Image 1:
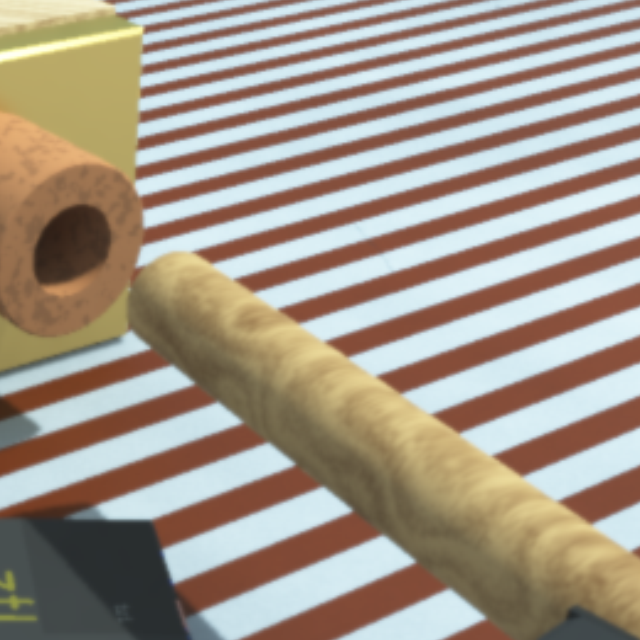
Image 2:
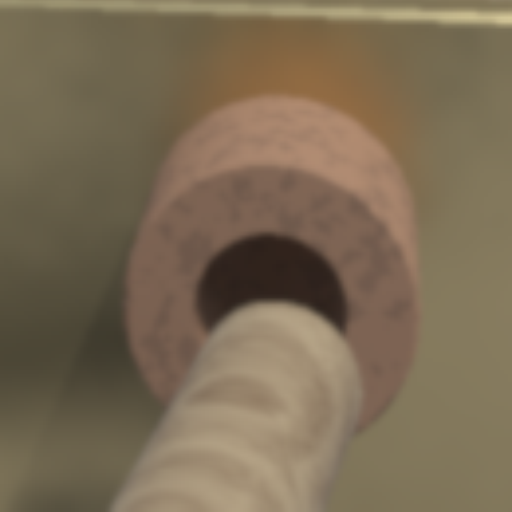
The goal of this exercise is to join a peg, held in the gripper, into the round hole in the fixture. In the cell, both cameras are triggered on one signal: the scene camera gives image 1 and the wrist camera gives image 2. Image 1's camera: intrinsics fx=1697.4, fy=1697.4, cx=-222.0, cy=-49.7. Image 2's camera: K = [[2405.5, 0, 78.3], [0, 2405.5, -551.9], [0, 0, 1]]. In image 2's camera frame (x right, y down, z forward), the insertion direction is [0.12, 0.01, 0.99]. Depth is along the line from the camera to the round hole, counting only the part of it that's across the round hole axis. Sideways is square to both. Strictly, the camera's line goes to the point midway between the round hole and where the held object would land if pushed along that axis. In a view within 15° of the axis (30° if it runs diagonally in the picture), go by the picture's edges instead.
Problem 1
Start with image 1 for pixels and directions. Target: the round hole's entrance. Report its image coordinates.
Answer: (72, 250)

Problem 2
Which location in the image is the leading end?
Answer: (170, 298)

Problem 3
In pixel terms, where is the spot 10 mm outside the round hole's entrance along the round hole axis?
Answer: (116, 276)

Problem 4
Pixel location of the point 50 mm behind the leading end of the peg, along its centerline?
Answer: (425, 488)

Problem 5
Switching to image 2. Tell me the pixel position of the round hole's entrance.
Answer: (270, 310)

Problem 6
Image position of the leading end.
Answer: (278, 386)

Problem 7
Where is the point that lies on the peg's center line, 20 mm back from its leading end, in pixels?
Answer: (234, 481)

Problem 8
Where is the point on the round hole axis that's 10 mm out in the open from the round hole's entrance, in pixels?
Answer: (265, 349)

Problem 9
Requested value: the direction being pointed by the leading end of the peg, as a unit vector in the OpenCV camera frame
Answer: [0.25, 0.01, 0.97]

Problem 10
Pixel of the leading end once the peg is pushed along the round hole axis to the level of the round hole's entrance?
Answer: (287, 306)

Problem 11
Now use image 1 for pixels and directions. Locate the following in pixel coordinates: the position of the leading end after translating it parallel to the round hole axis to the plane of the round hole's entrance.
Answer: (81, 245)

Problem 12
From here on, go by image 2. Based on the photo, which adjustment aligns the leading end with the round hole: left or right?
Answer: Left

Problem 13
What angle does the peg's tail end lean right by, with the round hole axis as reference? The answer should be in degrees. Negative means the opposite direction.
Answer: -7.3

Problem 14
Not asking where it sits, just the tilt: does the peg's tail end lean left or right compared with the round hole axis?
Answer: Left

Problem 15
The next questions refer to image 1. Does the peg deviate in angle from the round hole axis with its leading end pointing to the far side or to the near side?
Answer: Far side

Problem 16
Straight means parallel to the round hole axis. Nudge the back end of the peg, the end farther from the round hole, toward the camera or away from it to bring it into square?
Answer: Away from it
